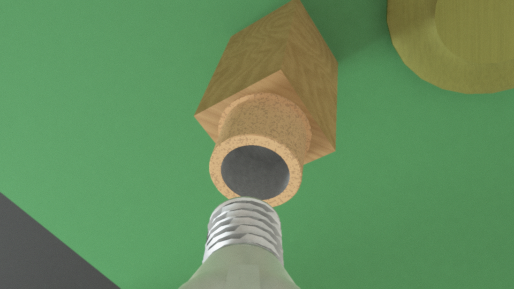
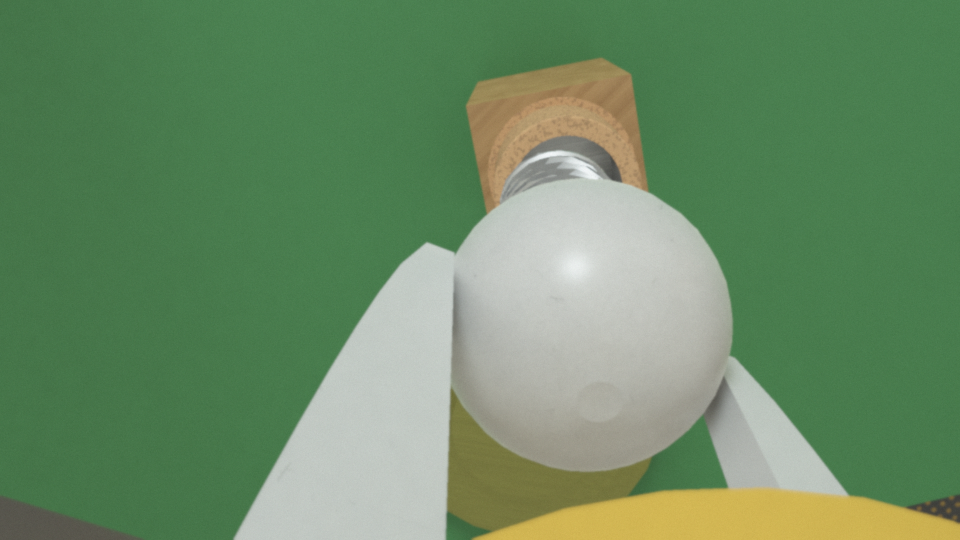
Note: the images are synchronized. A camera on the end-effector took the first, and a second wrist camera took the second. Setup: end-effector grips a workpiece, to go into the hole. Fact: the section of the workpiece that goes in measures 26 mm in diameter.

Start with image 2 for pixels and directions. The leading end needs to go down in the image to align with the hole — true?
yes
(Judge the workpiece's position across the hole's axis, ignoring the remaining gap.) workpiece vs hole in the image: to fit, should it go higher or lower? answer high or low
low
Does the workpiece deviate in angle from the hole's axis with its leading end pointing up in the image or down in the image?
up
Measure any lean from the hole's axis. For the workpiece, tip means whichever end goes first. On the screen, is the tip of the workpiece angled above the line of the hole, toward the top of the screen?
Yes
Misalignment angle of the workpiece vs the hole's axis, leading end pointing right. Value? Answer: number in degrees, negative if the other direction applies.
-2
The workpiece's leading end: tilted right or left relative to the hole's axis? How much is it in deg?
2° left
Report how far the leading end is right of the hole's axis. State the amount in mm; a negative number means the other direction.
-3.6
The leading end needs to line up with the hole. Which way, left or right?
right
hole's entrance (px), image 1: [255, 173]
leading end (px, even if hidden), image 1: [244, 224]
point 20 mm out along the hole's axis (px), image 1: [246, 208]
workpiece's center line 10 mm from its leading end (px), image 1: [244, 243]
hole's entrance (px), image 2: [567, 190]
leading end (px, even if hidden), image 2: [557, 204]
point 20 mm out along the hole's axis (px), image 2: [572, 207]
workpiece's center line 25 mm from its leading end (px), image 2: [566, 249]
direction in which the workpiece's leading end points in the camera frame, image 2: [0.00, -0.43, 0.91]
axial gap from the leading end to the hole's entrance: 24.0 mm
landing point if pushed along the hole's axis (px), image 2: [552, 184]
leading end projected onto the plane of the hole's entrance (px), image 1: [254, 181]
